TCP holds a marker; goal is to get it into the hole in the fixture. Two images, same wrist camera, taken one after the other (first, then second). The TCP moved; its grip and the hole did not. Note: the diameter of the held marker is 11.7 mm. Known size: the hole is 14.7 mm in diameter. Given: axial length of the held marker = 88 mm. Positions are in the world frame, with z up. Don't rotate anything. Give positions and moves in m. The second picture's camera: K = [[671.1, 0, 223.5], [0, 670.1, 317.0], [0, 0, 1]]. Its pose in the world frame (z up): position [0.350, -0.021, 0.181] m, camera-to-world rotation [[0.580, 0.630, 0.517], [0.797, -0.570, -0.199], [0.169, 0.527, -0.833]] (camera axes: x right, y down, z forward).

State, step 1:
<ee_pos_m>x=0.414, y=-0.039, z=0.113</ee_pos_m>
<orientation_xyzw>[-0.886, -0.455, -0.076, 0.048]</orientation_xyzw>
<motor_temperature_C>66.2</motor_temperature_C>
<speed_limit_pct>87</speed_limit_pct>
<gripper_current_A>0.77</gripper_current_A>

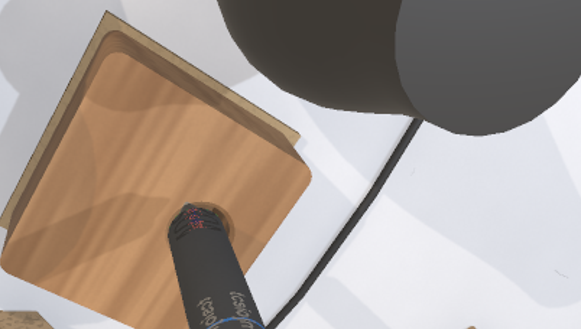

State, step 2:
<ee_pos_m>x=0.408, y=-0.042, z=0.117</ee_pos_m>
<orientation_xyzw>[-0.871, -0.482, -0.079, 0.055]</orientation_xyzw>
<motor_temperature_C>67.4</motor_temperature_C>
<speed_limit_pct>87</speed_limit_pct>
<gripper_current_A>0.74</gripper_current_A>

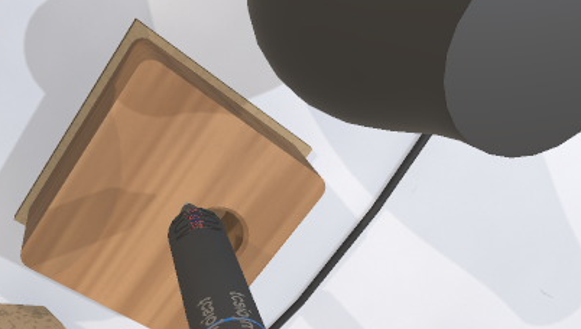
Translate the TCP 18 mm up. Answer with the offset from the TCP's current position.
x=0.000, y=0.000, z=0.018
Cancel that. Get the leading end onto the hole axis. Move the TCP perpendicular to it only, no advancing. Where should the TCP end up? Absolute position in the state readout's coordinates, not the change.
x=0.425, y=-0.044, z=0.117
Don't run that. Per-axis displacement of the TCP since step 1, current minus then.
x=-0.006, y=-0.003, z=0.004
